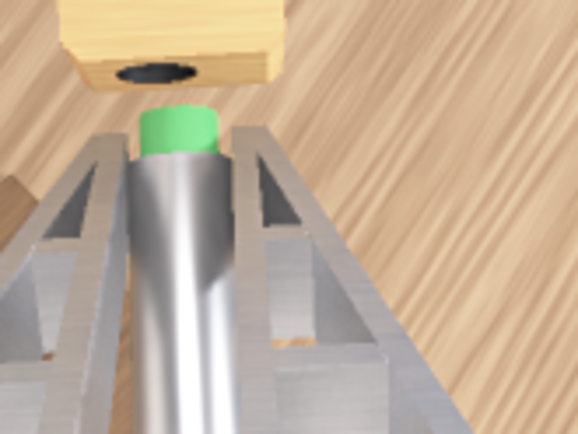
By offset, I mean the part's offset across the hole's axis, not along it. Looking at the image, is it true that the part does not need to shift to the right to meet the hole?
Yes
